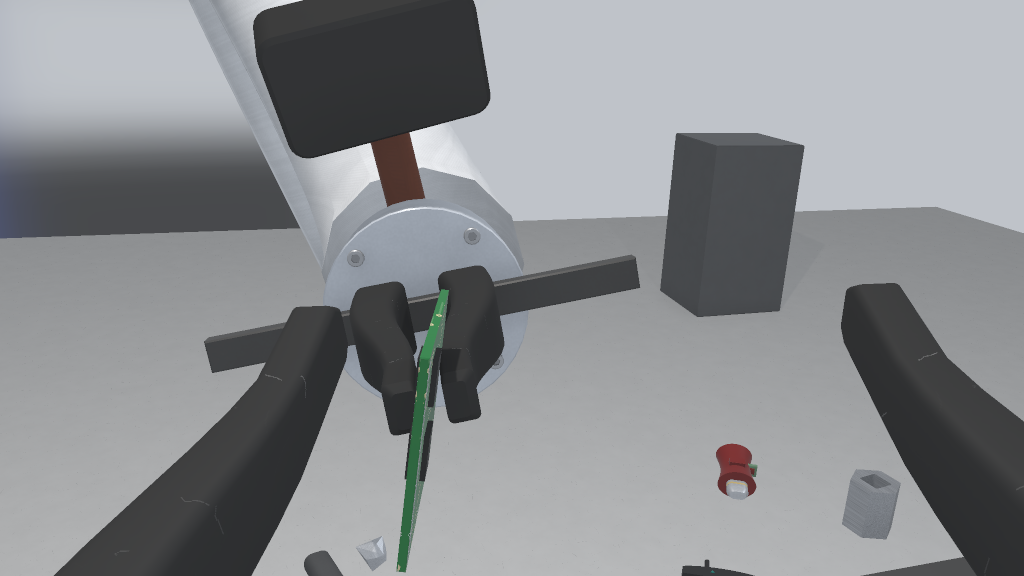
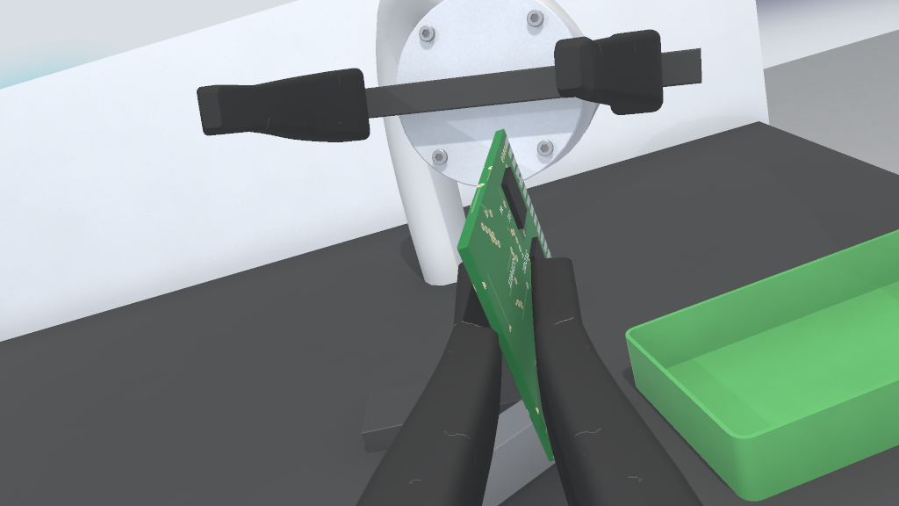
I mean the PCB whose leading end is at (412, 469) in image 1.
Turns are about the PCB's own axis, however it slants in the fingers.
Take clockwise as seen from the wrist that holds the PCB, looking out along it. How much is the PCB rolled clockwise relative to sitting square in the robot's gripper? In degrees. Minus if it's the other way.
-17
